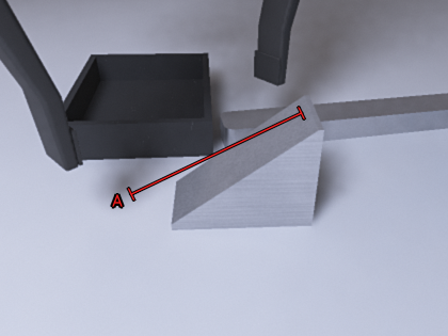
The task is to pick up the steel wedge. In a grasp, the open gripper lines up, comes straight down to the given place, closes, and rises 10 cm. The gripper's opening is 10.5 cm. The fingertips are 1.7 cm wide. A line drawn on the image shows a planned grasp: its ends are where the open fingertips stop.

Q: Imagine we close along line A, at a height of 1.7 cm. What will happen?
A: It slips out of the fingers as they lift.
